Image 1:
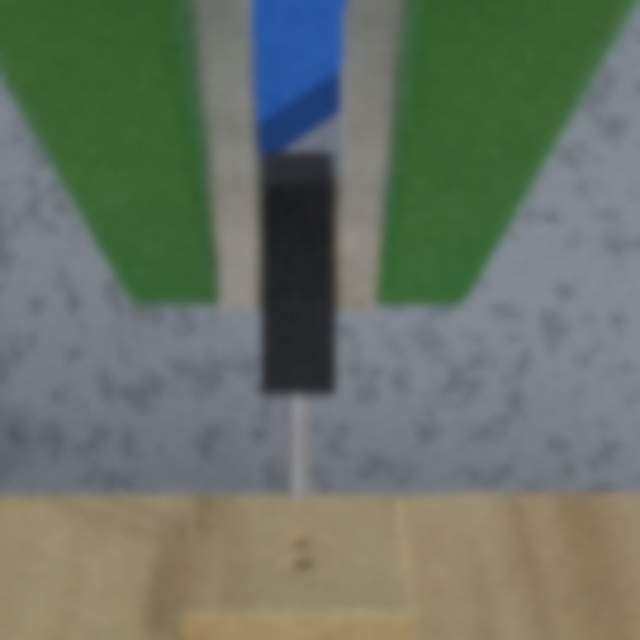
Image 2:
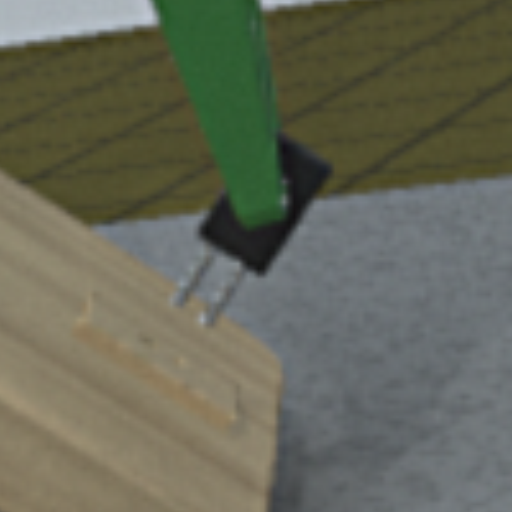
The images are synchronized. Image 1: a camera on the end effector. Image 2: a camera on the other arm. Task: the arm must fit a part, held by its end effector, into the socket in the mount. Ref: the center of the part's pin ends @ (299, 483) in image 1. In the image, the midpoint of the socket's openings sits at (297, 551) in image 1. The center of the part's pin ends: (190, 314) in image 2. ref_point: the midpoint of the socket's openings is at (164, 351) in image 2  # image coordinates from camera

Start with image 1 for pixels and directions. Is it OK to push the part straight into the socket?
Yes. It's lined up and straight, so push it straight in.
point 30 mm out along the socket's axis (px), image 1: (295, 77)
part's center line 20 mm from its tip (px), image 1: (297, 169)
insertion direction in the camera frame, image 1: [0.00, 0.84, 0.54]
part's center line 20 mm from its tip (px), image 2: (299, 147)
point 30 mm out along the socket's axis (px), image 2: (327, 102)
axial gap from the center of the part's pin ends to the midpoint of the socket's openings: 5 mm
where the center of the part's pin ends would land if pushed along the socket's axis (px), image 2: (165, 352)
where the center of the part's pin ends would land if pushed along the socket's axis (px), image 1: (299, 550)
